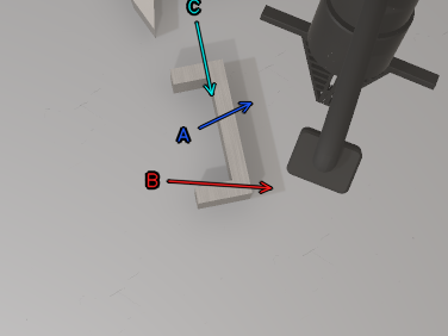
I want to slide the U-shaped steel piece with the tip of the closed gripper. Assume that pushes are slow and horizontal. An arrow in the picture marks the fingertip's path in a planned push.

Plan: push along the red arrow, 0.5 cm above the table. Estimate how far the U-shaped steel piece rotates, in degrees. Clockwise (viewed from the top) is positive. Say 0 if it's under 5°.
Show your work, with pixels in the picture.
The push goes from (168, 181) to (270, 188).
In the picture, it goes mostly right.
The center of mass is at (219, 132).
The push's line passes below the center of mass.
Pushing right, below the center of mass, turns it counterclockwise.
Answer: -33
